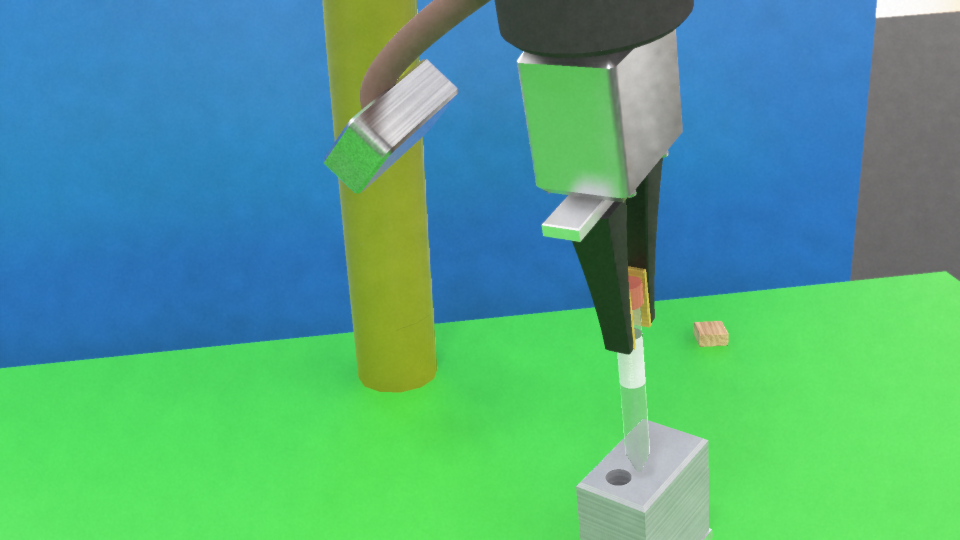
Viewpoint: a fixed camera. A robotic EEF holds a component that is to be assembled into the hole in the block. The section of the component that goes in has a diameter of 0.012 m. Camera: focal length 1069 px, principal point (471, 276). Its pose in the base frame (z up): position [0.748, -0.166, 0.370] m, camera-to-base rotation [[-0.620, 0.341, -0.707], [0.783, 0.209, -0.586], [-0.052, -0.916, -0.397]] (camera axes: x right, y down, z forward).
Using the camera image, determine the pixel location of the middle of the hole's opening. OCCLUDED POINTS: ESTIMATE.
(618, 477)

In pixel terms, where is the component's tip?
(639, 470)

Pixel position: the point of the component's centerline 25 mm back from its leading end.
(635, 428)

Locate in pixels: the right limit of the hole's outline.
(631, 476)

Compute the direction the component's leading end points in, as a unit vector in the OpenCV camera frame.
[0.13, 0.89, 0.45]

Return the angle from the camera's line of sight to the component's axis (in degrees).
52°

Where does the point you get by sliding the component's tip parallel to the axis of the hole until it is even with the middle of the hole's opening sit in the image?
(639, 479)

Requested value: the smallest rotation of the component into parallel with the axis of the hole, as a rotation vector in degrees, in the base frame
[-1, 0, 0]

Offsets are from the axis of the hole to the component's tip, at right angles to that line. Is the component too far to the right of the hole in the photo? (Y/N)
Y

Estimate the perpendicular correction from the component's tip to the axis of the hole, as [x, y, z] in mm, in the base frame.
[3.8, -9.6, -0.4]

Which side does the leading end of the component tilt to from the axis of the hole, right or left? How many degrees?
Right, 1°

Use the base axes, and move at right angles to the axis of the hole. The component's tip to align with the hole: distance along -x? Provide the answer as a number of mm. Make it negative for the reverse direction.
-3.8

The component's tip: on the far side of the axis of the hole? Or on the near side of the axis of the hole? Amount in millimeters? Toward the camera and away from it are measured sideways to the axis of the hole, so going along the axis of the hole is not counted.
Near side, 1.9 mm

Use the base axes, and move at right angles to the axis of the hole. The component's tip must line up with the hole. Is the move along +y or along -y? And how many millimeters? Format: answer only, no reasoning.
-y, 9.6 mm
